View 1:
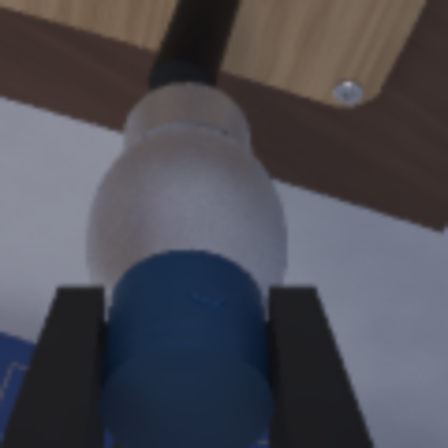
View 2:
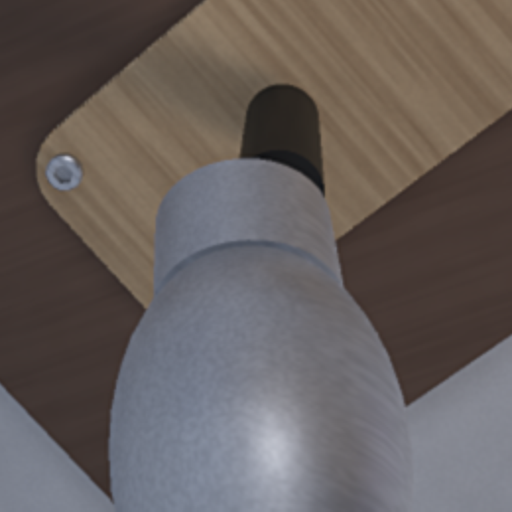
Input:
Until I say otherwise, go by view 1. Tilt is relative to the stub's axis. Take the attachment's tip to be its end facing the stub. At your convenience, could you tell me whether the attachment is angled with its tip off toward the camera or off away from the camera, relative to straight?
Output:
Away
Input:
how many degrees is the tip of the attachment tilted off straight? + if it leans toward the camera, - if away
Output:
-19.1°
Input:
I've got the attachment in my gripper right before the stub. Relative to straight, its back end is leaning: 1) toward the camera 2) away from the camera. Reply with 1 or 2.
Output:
1
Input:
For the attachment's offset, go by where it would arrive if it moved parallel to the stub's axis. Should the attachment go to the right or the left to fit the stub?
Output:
It should go to the left.
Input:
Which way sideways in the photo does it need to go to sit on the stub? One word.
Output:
left
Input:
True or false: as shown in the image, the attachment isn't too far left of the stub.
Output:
True
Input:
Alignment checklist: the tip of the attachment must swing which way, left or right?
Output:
right
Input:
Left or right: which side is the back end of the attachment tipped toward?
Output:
Right
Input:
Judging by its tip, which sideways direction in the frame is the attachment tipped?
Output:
Left
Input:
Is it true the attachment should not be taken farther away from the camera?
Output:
Yes
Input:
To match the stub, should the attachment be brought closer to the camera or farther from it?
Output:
Closer
